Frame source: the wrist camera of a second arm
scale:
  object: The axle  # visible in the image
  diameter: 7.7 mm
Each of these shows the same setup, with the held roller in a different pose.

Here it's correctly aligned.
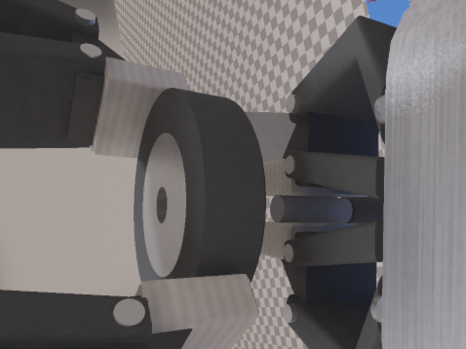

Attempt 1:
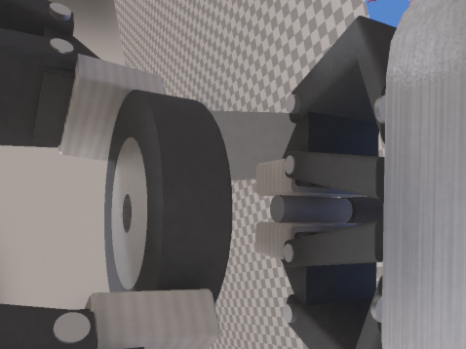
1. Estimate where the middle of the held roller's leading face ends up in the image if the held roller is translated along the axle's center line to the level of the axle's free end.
(278, 216)

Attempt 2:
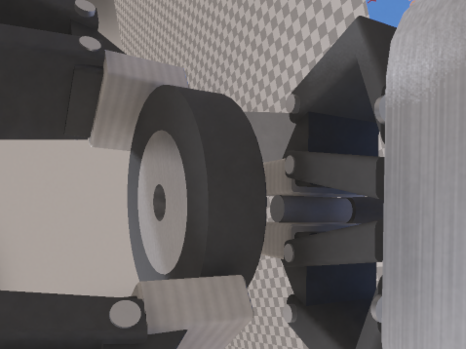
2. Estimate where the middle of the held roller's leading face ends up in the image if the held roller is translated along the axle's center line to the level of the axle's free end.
(275, 204)

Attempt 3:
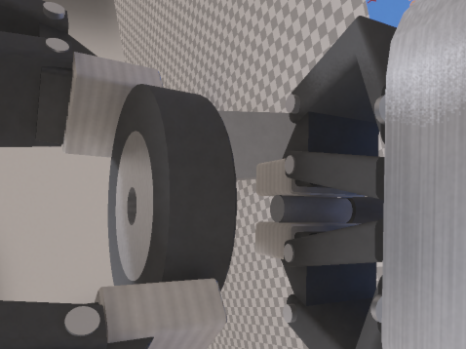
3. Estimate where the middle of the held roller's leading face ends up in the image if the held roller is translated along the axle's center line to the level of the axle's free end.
(276, 210)

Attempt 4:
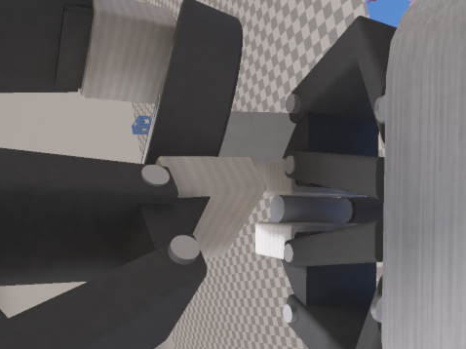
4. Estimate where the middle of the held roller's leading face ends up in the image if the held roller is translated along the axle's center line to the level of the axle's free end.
(270, 133)

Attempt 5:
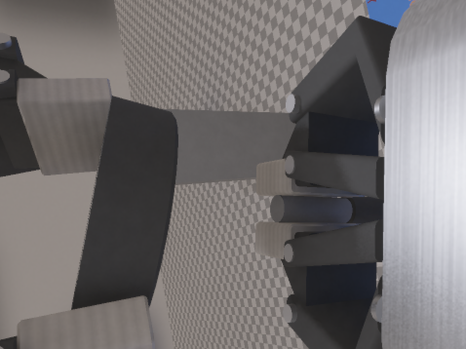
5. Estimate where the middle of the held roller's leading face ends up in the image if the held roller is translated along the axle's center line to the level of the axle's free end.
(268, 223)

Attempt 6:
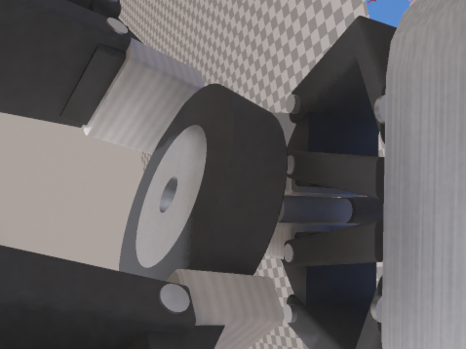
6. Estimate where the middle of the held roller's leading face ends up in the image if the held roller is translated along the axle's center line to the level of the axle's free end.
(286, 214)

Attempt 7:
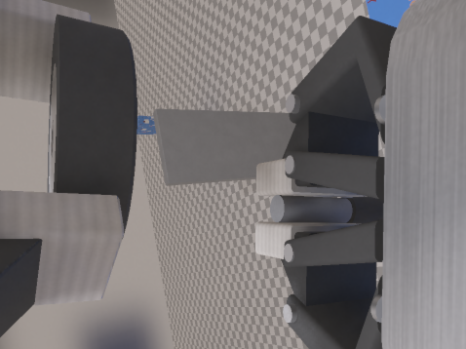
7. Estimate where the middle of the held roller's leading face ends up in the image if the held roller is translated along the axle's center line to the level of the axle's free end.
(256, 160)
